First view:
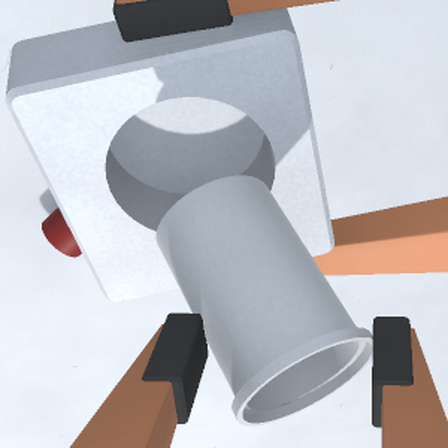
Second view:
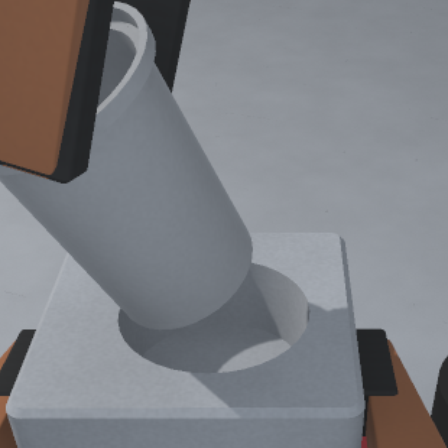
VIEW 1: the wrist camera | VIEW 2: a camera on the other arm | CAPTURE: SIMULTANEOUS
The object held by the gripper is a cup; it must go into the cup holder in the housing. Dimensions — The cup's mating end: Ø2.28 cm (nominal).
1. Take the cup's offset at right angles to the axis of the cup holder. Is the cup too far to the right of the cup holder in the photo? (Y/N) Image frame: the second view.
N
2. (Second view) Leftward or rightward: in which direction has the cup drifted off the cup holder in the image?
Leftward
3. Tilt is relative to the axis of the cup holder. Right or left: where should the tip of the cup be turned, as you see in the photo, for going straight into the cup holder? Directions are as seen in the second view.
left
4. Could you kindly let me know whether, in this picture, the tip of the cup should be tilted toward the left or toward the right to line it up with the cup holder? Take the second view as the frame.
The tip should be tilted toward the left.
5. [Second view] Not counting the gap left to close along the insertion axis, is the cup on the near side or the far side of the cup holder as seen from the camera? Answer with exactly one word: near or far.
near
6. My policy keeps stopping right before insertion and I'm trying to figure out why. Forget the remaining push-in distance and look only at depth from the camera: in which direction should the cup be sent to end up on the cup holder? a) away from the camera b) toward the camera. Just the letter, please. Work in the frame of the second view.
a
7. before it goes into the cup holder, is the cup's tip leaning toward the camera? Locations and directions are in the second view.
no
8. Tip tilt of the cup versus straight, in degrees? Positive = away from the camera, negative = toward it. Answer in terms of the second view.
+14°
